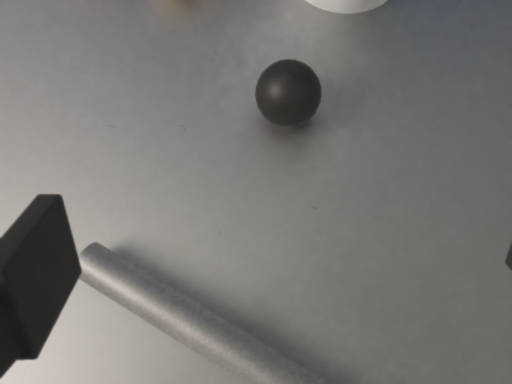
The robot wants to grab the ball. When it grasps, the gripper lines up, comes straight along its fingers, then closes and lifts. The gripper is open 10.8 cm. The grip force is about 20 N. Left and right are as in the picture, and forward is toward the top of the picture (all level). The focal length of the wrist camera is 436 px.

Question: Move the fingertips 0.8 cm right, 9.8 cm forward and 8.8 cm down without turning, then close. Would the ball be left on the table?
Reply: No.

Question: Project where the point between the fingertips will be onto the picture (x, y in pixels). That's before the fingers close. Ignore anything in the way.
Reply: (291, 92)

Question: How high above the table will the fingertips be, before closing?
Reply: 1.3 cm

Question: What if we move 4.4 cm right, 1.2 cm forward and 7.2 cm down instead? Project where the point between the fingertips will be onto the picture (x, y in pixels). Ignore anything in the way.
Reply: (388, 249)

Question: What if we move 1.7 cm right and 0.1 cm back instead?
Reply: (364, 234)

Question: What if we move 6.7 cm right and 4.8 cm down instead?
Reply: (477, 268)

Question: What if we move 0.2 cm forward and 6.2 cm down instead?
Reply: (281, 269)

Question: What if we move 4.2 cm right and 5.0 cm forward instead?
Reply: (436, 59)

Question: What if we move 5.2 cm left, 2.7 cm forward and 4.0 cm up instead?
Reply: (21, 24)

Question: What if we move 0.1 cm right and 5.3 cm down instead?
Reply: (285, 270)

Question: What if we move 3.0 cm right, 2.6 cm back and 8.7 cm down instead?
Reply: (354, 350)
